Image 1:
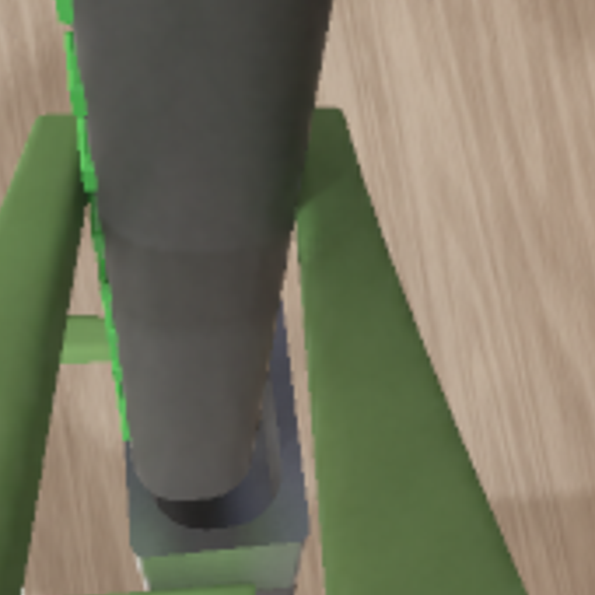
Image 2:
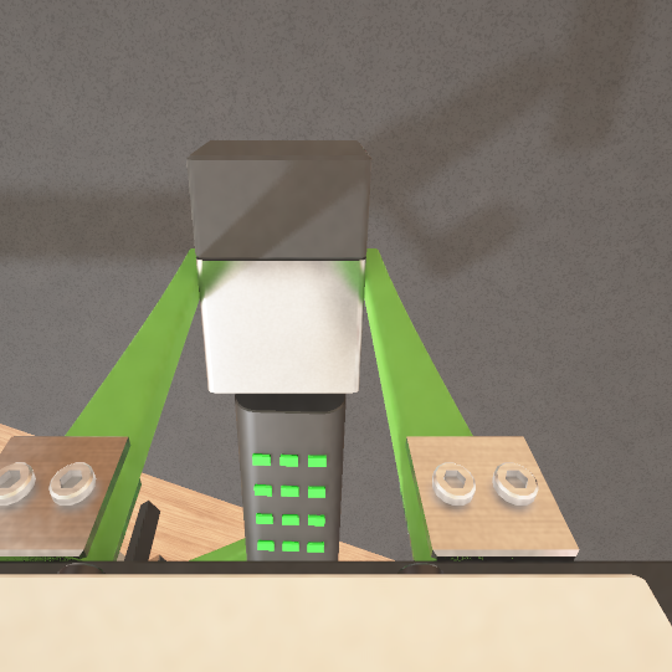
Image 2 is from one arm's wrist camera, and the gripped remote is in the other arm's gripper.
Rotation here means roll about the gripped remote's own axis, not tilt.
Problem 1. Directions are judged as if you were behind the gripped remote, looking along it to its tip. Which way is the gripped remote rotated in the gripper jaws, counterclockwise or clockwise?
Counterclockwise

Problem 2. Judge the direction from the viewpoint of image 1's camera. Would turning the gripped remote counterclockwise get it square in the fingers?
No

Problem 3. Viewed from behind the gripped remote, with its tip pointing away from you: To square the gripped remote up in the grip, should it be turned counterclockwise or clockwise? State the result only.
Clockwise
